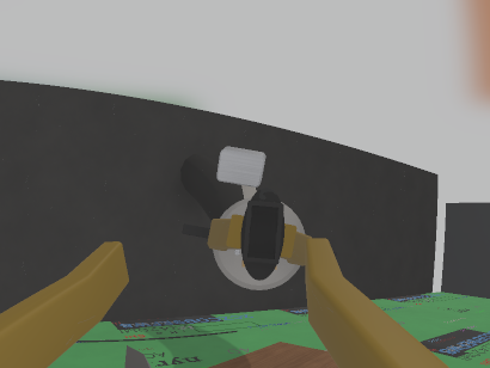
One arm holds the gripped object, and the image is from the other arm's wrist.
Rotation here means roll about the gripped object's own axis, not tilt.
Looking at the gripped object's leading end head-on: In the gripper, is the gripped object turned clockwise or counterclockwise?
counterclockwise
